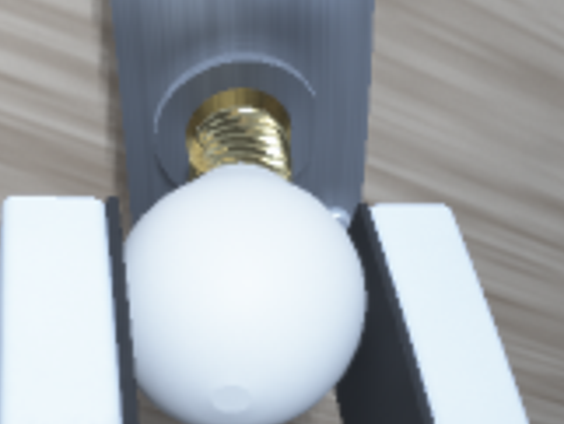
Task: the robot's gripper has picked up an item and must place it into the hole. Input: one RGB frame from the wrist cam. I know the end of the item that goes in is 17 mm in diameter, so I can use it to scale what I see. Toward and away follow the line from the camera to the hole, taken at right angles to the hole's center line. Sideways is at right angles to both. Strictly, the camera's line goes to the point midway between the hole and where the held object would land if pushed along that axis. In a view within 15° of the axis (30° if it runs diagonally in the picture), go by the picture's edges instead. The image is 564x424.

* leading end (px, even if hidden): (241, 147)
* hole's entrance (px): (238, 134)
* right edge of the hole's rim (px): (290, 121)
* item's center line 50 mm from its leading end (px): (233, 366)
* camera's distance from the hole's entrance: 17.5 cm
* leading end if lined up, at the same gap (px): (242, 150)
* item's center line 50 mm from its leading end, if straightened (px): (287, 374)
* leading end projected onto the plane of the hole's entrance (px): (237, 130)
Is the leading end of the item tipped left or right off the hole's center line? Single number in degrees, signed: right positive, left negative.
7.7
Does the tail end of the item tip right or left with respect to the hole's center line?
left
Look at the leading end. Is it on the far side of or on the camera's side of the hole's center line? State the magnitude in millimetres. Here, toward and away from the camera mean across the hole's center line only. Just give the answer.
camera's side, 1 mm
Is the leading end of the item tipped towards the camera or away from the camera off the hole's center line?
away
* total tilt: 8.5°
